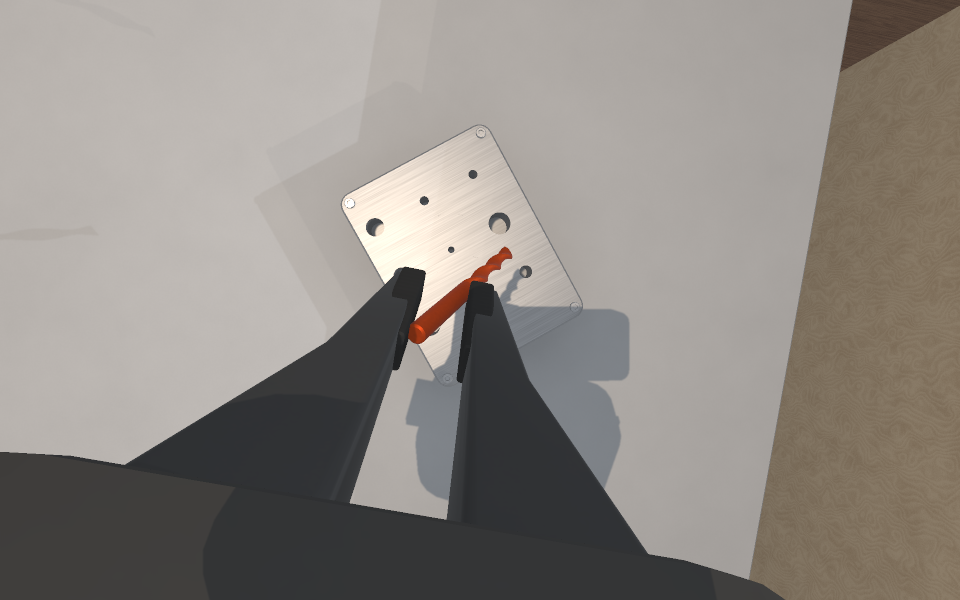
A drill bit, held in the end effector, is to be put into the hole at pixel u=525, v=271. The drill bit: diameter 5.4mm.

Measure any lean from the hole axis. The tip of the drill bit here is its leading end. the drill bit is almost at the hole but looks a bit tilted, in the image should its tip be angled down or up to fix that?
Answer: its tip should be angled down.

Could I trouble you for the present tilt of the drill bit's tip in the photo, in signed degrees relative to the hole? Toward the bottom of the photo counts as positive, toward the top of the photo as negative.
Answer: -20°

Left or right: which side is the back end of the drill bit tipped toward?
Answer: Left

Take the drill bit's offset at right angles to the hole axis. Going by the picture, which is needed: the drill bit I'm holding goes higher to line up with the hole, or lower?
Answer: lower

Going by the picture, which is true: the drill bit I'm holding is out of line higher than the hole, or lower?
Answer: higher

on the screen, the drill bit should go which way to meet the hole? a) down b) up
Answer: a

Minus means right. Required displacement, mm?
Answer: -18.5 mm

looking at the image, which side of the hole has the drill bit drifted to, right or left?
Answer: left

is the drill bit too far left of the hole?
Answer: yes
